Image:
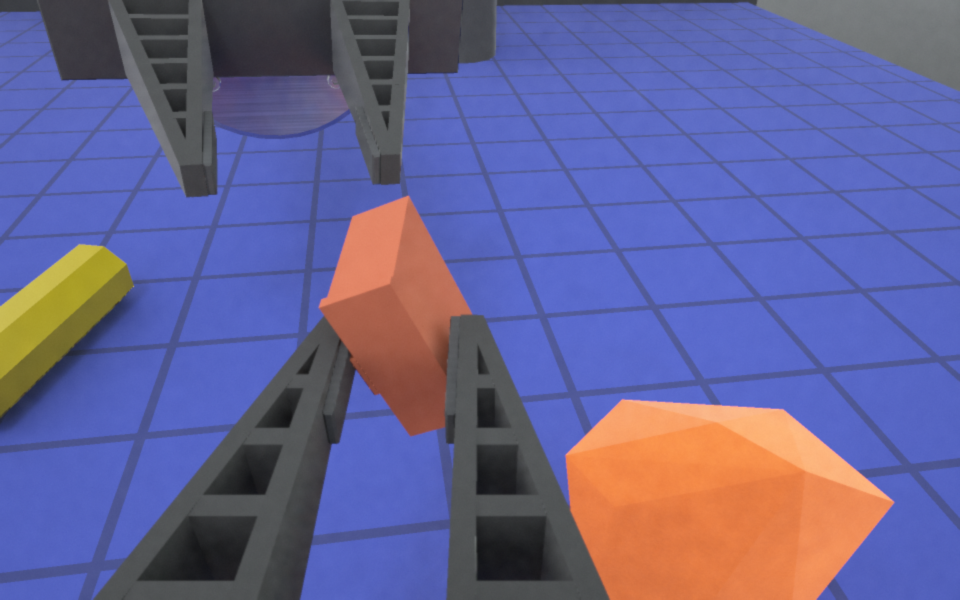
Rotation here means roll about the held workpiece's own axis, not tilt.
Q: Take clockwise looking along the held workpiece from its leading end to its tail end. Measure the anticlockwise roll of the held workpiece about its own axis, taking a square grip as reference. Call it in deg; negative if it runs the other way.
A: -22.4
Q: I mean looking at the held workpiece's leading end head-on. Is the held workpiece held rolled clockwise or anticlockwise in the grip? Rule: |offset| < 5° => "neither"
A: clockwise
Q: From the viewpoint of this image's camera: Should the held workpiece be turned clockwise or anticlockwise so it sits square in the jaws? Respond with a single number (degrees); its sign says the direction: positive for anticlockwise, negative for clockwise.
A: -22.4
